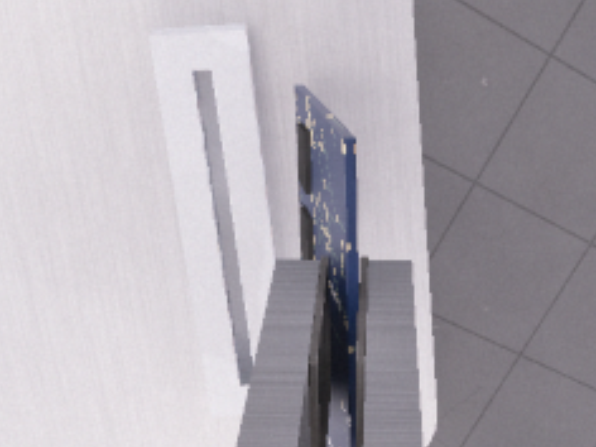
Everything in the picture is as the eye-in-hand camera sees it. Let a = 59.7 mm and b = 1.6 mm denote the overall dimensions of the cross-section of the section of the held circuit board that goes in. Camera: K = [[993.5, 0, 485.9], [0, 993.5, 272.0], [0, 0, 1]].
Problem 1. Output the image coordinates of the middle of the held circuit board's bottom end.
(304, 251)

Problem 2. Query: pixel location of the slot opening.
(226, 238)

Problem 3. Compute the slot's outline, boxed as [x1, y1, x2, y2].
[193, 69, 255, 385]

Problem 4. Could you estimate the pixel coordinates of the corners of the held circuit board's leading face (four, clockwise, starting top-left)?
(294, 90), (303, 90), (313, 396), (305, 397)

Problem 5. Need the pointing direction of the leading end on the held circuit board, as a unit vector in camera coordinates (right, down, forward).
[-0.30, -0.30, 0.91]

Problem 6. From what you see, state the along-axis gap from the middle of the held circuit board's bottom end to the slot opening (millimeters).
5 mm

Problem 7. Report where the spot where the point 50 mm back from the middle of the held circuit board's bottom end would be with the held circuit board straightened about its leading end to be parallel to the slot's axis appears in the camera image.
(315, 386)

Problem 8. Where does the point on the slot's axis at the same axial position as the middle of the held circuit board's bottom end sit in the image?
(225, 247)

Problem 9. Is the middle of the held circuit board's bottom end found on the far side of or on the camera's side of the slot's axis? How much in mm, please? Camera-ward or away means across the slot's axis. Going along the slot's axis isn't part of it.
0 mm

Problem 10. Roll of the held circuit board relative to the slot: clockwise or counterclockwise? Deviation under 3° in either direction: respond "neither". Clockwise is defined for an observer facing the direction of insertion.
Clockwise

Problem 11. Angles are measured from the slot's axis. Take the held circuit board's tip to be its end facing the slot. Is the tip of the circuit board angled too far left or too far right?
Too far left

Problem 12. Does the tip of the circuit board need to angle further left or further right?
Further right

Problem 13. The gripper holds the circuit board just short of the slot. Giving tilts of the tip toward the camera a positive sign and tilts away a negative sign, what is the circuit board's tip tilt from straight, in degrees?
-5°

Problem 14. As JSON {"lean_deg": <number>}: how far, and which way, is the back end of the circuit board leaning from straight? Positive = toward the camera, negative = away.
{"lean_deg": 5}
